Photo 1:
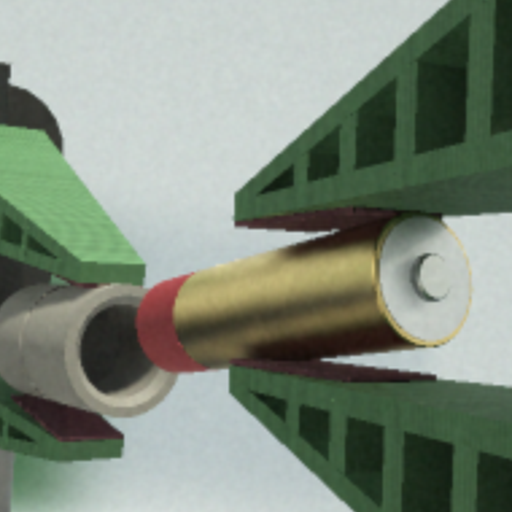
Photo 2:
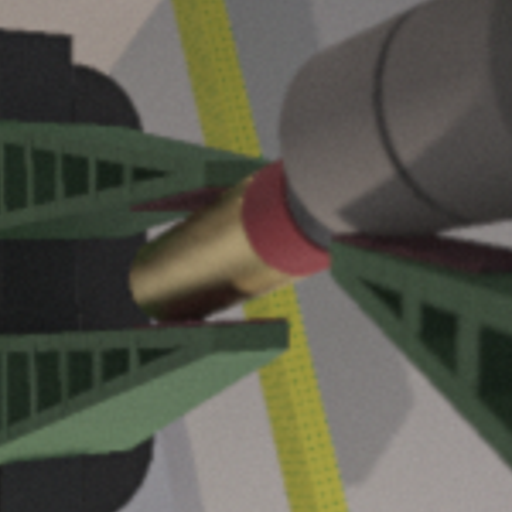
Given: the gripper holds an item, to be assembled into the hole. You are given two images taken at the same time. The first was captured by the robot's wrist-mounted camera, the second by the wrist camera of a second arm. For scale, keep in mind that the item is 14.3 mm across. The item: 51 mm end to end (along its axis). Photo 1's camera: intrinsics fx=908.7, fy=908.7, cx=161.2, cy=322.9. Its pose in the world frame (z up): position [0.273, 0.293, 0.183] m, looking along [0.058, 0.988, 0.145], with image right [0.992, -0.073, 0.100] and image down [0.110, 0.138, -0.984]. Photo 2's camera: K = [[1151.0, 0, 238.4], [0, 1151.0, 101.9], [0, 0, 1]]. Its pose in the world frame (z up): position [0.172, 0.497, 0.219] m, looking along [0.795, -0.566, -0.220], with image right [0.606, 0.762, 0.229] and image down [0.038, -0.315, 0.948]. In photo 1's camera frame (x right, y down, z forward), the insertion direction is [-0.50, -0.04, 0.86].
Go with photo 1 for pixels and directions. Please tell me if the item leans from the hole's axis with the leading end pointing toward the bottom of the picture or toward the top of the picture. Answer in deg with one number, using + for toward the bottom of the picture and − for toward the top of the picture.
8

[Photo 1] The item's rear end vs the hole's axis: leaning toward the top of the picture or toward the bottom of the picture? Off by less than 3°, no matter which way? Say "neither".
up

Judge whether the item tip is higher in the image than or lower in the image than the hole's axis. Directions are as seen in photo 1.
higher

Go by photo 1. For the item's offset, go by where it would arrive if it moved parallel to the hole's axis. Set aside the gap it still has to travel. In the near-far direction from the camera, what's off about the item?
It's too far from the camera.

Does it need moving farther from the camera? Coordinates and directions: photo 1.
No.
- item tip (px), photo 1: (177, 326)
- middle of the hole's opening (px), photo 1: (126, 351)
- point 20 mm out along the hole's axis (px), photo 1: (193, 360)
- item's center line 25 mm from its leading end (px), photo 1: (278, 306)
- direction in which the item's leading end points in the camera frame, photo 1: [-0.50, 0.10, 0.86]
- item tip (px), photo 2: (337, 195)
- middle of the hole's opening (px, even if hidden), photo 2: (369, 139)
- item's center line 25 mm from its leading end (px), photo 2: (244, 243)
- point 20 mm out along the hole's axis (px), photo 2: (281, 166)
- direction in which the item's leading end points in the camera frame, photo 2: [0.42, -0.32, -0.85]
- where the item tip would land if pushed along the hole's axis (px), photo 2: (392, 182)
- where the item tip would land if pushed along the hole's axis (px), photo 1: (140, 323)

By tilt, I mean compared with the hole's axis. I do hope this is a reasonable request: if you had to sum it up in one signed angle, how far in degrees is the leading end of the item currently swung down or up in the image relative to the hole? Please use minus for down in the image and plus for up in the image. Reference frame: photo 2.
+8°
